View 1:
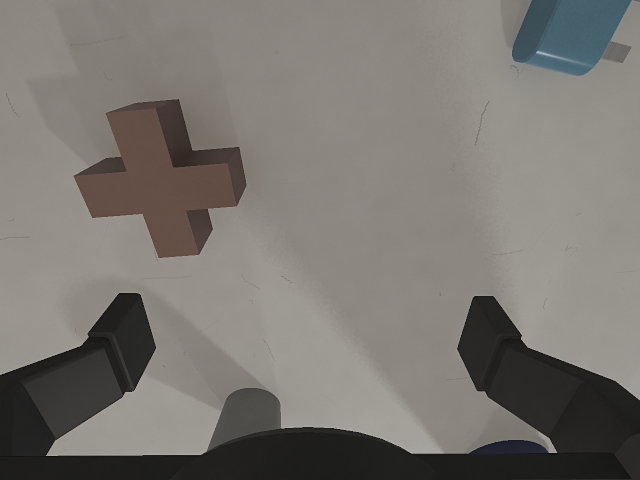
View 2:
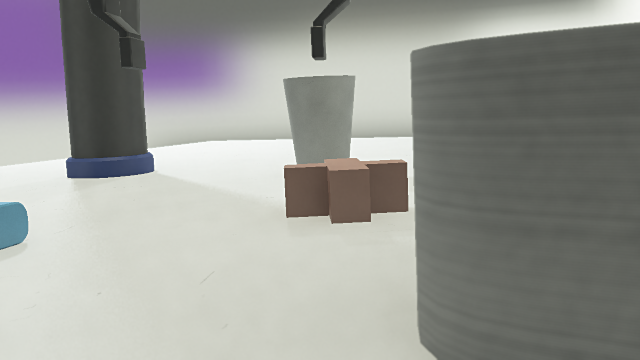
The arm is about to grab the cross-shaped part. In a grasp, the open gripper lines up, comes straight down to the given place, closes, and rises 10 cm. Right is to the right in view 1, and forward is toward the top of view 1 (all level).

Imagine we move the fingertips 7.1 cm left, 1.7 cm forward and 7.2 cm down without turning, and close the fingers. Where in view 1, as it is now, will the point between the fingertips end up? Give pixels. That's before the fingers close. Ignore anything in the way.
(168, 198)

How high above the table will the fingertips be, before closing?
1.8 cm

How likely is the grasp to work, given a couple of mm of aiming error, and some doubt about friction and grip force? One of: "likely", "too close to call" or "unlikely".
likely

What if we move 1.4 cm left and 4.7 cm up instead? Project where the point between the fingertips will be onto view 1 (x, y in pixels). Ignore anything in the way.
(243, 470)

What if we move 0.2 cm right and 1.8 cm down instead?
(314, 290)

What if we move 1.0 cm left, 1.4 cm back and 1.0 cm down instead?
(282, 332)

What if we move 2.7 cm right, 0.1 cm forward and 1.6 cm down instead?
(380, 289)

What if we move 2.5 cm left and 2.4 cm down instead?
(246, 282)

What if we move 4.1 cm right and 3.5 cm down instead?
(404, 264)

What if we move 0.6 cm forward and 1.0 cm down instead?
(308, 290)
